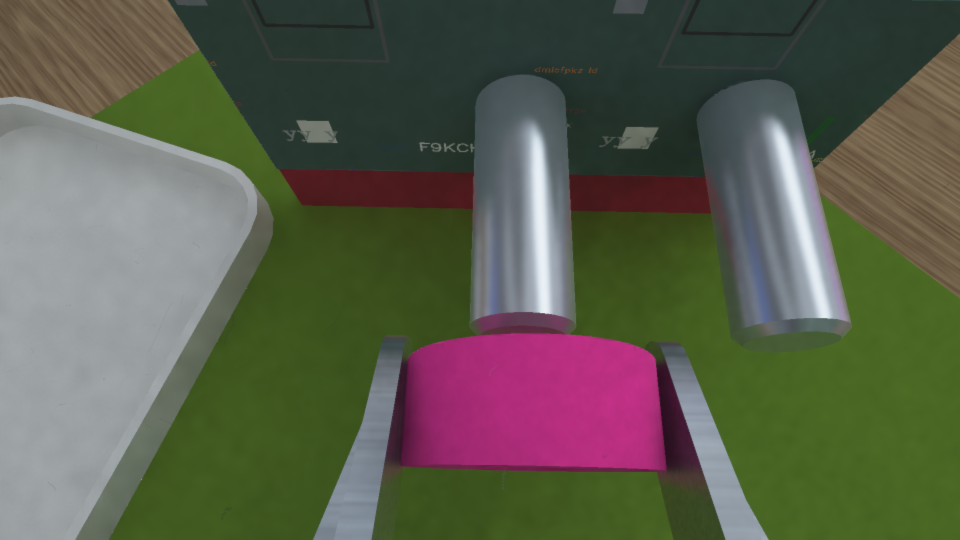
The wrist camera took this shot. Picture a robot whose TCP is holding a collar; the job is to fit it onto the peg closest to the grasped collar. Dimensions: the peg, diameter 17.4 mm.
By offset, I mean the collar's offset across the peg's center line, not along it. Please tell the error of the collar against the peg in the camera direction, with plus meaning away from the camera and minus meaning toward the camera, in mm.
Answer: -2.3 mm

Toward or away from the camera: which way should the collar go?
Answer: Away from the camera

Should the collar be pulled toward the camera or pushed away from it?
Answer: pushed

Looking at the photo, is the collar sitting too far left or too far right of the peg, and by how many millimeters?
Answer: Too far right, 1.0 mm

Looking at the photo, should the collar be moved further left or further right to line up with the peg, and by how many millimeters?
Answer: Further left, 1.0 mm
